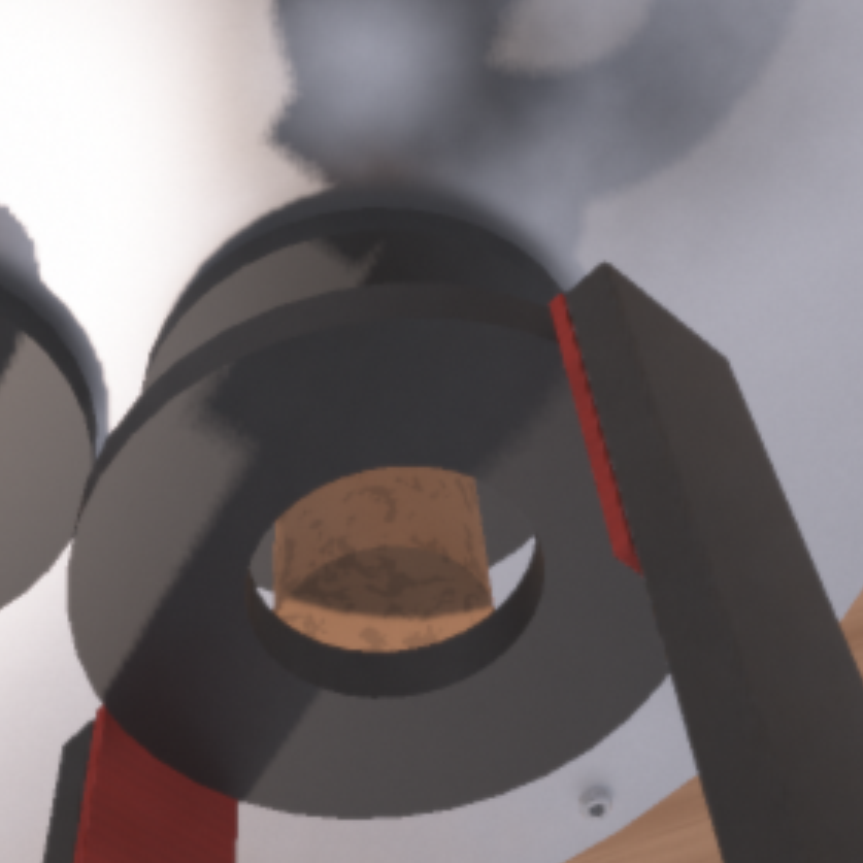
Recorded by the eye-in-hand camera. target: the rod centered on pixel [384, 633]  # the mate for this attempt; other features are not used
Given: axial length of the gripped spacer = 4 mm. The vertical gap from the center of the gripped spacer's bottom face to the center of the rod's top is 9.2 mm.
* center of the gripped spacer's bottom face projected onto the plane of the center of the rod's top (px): (386, 458)
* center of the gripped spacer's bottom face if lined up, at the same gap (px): (390, 725)
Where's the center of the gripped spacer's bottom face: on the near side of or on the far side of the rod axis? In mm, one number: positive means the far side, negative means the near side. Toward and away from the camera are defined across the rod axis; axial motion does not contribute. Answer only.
-22.0
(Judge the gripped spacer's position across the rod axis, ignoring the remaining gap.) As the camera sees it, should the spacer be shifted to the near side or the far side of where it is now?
the far side
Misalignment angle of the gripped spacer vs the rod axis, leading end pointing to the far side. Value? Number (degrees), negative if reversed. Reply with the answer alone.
0
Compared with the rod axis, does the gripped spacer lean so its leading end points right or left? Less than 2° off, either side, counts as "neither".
neither
